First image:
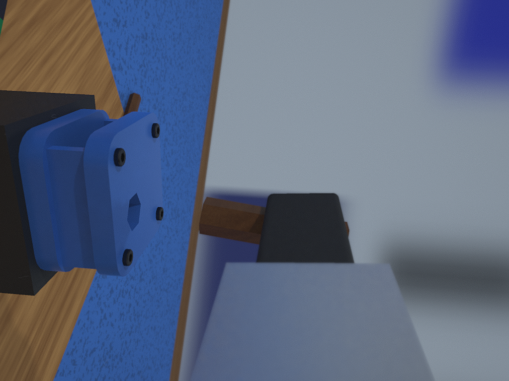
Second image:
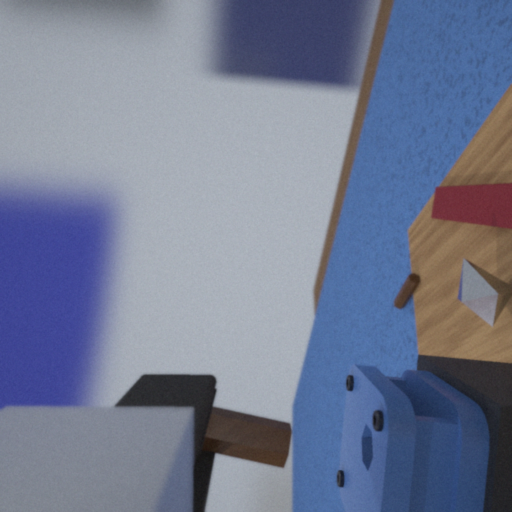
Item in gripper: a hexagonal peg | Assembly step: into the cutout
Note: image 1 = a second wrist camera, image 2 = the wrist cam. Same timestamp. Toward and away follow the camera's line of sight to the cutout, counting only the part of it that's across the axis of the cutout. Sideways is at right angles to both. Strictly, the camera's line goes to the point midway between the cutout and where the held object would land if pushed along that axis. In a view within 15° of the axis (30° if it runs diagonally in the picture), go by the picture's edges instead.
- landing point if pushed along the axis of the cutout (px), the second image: (367, 452)
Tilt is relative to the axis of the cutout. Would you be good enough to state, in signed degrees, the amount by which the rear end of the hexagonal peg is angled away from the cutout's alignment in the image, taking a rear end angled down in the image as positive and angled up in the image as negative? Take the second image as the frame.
-7°
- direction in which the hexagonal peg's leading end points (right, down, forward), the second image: [0.98, 0.22, 0.01]
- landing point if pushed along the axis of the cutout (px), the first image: (132, 210)
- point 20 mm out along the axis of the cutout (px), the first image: (208, 217)
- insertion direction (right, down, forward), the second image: [1.00, 0.10, 0.01]
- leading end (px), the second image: (287, 445)
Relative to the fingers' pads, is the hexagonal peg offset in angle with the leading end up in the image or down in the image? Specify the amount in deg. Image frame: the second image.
down, 12 degrees
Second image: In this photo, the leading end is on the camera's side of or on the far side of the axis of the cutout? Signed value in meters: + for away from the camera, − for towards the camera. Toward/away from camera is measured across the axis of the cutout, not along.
-0.0005
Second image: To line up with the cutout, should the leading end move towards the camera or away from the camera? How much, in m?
away, 0.0005 m
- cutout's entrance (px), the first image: (134, 211)
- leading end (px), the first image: (202, 215)
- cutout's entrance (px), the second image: (366, 446)
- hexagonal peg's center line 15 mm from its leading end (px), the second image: (224, 431)
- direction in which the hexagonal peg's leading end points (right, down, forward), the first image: [-0.98, -0.18, 0.02]
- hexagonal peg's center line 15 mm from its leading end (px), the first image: (259, 225)
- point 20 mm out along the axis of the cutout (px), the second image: (282, 439)
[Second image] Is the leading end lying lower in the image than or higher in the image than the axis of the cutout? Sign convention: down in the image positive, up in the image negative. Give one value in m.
0.0012
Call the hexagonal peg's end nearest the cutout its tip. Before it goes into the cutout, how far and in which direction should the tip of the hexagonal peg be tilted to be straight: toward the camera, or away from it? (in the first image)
3° away from the camera
